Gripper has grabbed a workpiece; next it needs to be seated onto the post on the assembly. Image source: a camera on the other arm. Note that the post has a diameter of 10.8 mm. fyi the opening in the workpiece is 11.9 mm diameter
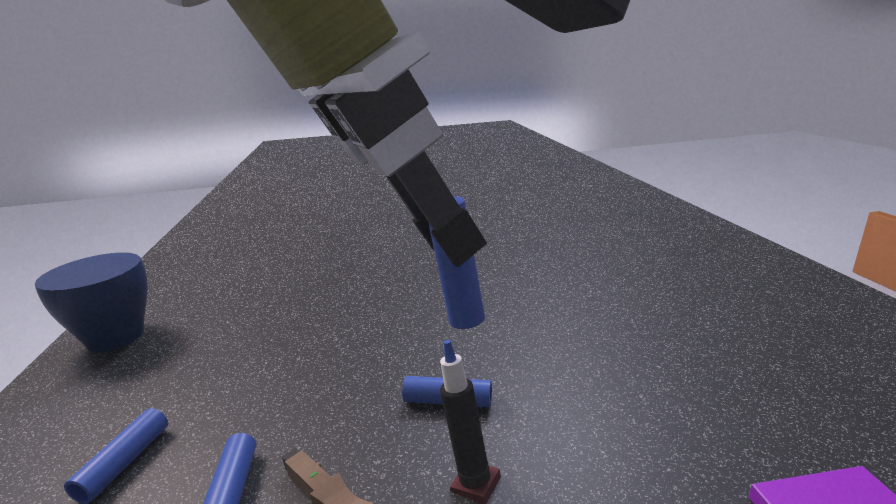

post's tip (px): (447, 341)
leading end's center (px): (467, 319)
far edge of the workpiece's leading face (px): (465, 311)
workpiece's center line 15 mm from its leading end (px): (461, 289)
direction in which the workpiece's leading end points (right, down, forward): [0.18, 0.91, 0.37]
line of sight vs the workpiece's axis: 61°
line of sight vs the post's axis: 61°
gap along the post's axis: 10.8 mm
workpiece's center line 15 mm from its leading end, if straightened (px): (461, 288)
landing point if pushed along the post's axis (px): (471, 341)
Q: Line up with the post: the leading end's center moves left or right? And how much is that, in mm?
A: 10.6 mm left
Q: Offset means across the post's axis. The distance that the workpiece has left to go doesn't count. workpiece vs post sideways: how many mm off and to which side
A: 10.6 mm, right
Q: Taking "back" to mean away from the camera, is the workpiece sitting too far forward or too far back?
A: too far forward
